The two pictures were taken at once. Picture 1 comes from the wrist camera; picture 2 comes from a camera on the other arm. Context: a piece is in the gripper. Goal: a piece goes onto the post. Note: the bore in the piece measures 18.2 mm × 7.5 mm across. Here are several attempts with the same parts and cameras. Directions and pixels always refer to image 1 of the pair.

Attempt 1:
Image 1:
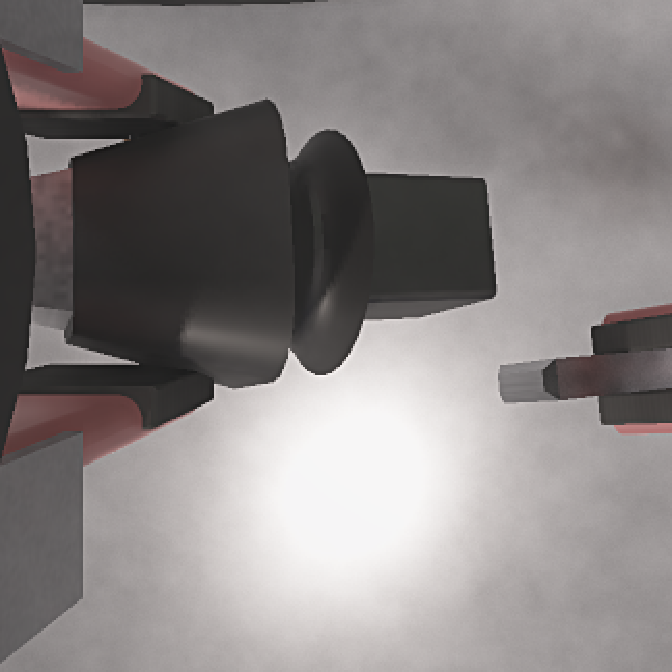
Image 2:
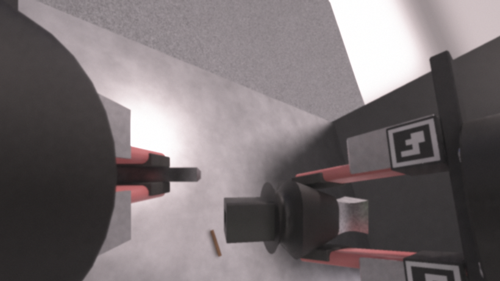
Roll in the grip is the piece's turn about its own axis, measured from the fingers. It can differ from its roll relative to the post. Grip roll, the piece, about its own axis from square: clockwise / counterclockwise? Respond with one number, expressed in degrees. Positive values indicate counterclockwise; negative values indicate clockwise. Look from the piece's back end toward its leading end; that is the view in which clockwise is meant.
10
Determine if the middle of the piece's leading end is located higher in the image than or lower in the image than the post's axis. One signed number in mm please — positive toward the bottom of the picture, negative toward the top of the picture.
-21.3
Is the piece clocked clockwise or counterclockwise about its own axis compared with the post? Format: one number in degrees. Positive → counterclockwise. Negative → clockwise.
0
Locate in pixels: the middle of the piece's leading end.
(449, 253)
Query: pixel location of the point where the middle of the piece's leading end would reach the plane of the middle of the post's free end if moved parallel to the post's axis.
(509, 253)
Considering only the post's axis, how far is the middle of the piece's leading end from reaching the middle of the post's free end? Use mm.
11.1 mm

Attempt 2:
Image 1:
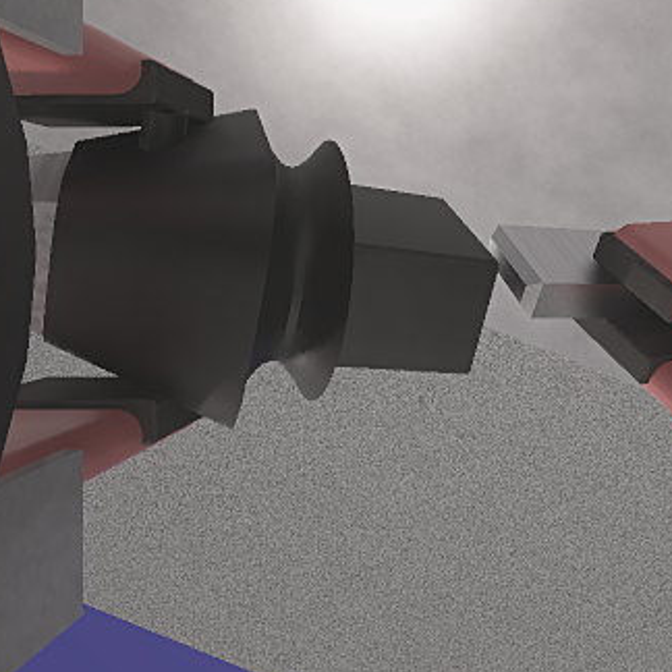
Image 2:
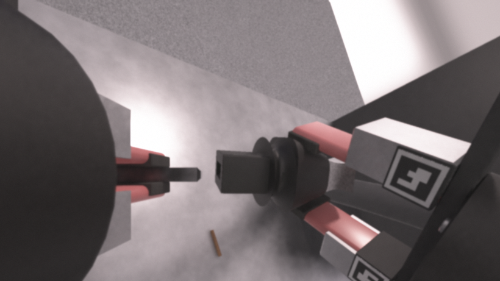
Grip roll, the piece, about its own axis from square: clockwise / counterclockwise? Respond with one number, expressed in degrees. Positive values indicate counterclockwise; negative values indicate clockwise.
-22
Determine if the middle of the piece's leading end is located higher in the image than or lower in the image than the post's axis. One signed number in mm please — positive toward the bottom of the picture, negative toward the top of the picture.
1.9
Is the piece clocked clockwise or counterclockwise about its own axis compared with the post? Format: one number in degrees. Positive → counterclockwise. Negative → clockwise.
9
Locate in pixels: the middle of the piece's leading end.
(454, 280)
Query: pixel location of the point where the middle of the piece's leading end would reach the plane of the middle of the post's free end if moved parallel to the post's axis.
(500, 281)
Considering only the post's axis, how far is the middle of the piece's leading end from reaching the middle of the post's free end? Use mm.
7.9 mm

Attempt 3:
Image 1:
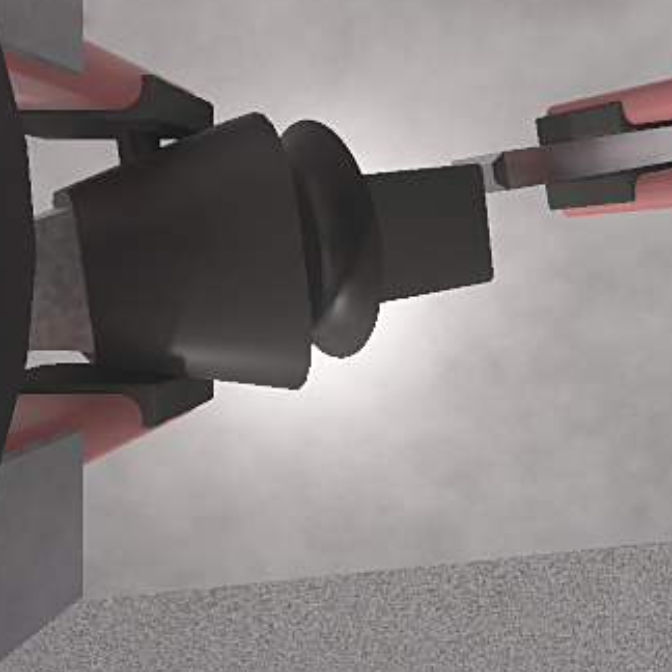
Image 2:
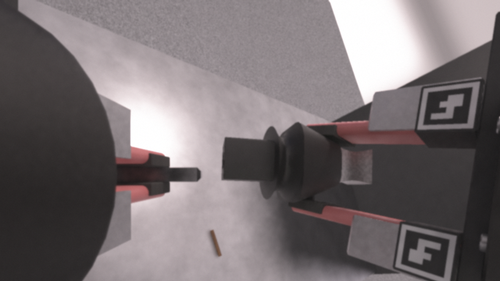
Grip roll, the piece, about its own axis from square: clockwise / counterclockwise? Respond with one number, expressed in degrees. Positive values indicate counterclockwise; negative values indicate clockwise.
-2
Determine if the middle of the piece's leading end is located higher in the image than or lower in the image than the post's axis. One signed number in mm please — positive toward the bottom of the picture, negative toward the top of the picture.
6.6
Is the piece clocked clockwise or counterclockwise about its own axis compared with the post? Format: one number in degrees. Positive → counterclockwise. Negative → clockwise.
-3
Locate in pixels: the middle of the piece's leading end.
(441, 222)
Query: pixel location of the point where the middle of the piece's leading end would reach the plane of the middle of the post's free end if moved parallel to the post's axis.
(492, 212)
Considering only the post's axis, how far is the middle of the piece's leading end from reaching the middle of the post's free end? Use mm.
9.9 mm
